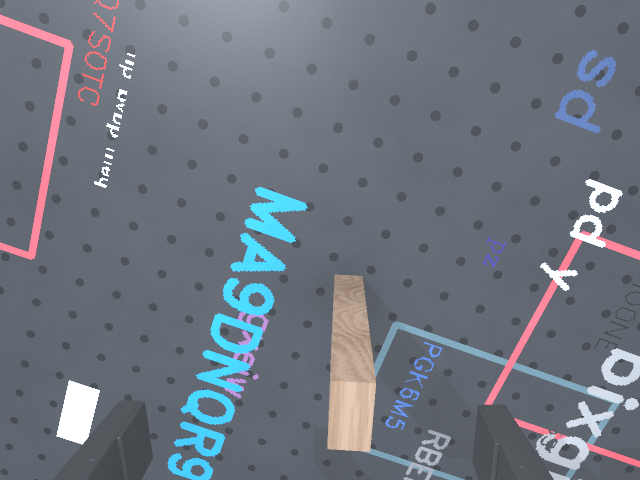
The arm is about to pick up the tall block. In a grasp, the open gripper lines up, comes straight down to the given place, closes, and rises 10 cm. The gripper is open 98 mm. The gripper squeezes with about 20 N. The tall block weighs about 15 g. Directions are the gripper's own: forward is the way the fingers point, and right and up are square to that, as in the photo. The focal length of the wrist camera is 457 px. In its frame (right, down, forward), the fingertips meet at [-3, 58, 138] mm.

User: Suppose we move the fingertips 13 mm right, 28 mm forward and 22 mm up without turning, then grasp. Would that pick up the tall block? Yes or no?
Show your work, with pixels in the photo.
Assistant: Open fingertips: [210, 322] and [494, 323]
Their height above the table: 54 mm
Way in: clear.
The fingers overlap it by 31 mm from their tips.
Width at the pads: 12 mm
Once gripped, the pads press on it head-on.
Weight: about 15 g
Center of mass: [348, 344], 10 mm horizontally from the middle of where it's gripped
The pads can hold that.
Answer: Yes
